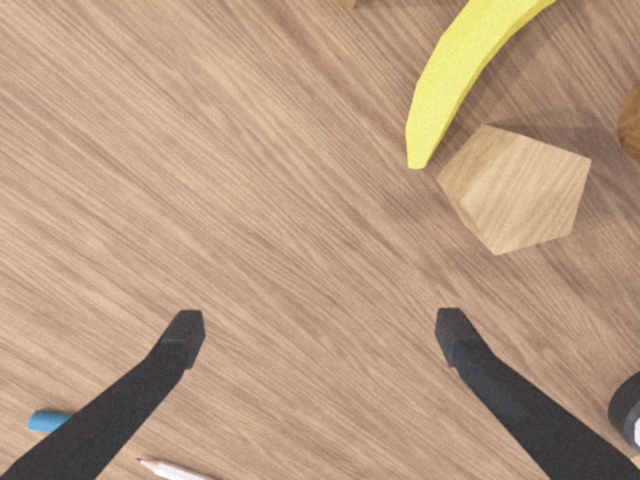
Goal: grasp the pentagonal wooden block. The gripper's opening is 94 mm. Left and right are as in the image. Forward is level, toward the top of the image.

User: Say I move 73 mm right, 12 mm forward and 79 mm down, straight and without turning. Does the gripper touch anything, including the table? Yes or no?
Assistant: Yes

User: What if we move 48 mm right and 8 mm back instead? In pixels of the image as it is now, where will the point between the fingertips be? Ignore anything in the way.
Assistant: (434, 337)

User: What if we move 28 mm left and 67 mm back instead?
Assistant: (261, 436)
